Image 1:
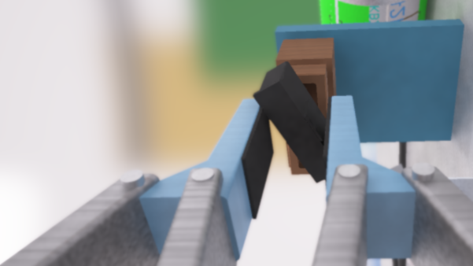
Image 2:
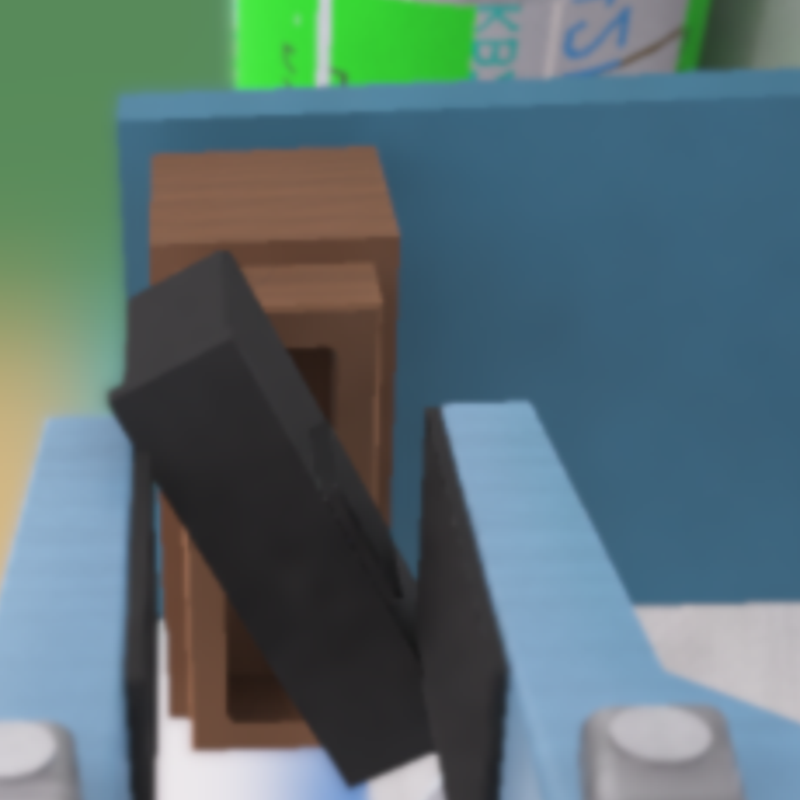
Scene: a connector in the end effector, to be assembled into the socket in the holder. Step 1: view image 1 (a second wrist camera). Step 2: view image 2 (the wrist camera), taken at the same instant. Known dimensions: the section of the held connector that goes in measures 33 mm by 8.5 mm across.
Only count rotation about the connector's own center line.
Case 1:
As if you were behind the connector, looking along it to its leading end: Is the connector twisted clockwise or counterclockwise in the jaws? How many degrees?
Counterclockwise, 27 deg
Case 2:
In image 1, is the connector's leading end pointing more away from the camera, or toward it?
Away
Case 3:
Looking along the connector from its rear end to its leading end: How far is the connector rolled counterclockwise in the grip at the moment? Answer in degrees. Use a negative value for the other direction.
27
